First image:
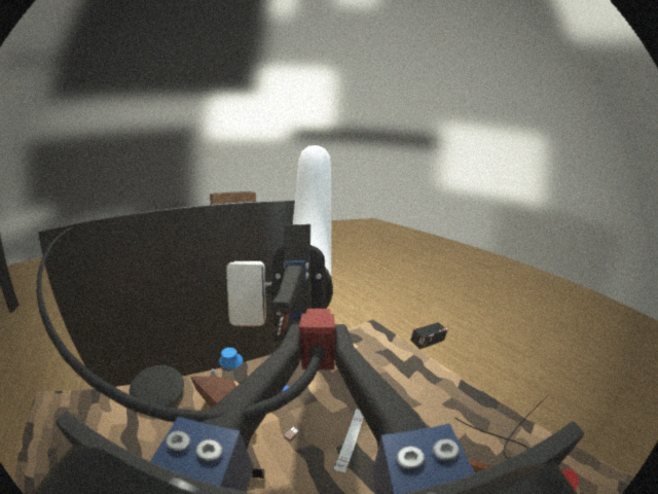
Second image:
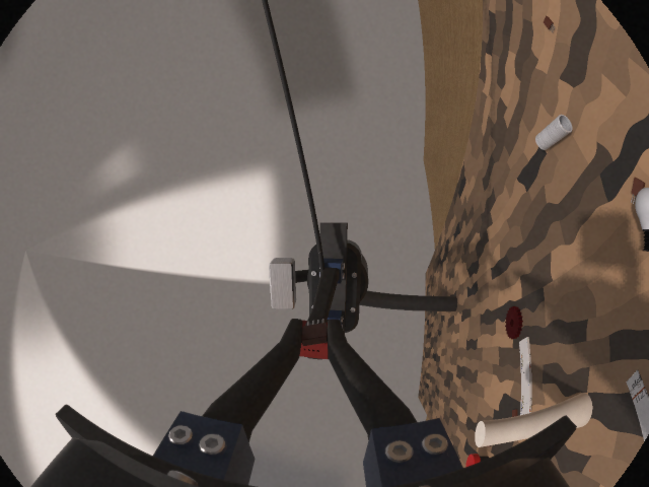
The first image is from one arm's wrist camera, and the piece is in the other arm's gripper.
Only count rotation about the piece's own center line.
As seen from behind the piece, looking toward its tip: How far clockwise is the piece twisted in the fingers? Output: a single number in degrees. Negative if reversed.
-12

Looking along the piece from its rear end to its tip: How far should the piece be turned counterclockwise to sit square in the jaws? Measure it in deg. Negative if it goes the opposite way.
-12

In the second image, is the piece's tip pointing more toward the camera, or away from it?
away

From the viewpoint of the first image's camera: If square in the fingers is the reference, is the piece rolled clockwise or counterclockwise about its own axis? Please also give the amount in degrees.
clockwise, 12 deg
